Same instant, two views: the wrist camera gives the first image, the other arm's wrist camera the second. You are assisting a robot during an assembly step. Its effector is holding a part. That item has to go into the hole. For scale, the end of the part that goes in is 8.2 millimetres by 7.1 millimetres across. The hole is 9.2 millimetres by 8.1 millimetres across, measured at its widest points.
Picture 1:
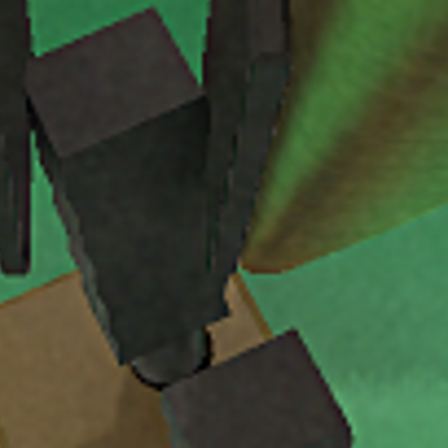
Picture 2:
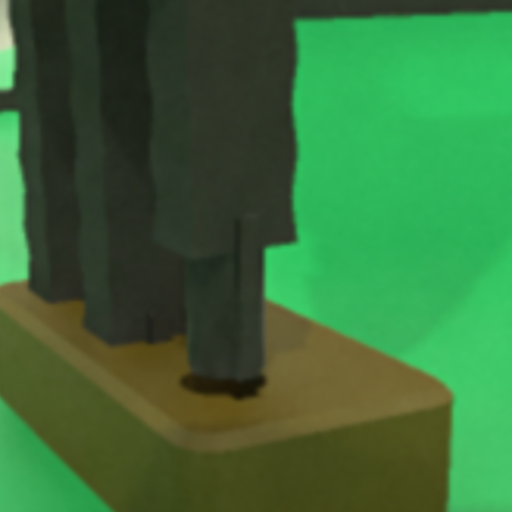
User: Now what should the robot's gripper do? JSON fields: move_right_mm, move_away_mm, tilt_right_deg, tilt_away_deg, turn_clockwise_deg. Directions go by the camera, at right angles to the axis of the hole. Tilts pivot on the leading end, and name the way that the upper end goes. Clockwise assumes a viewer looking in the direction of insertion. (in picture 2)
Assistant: {"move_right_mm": -0.3, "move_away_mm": -0.2, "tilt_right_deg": 0, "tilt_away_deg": 0, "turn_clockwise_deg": 0}
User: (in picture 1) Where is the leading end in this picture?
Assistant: [166, 348]
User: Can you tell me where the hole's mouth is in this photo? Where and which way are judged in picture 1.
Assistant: [170, 351]
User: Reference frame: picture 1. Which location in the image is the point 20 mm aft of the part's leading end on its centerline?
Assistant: [147, 262]
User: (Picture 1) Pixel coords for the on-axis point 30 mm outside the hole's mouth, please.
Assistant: [141, 215]
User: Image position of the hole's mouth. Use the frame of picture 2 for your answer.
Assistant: [223, 381]
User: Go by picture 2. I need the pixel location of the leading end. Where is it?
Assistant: [226, 366]
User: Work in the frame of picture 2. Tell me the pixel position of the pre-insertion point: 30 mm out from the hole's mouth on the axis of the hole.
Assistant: [217, 46]
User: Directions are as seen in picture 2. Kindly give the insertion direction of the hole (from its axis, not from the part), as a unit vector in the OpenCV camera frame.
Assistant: [0.05, 0.95, 0.32]
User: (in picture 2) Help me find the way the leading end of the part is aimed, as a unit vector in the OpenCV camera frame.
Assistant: [0.05, 0.94, 0.32]
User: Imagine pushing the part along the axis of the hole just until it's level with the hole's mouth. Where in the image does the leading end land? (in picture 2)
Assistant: [226, 380]
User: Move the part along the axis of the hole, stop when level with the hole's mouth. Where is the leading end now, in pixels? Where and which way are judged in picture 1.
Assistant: [167, 353]
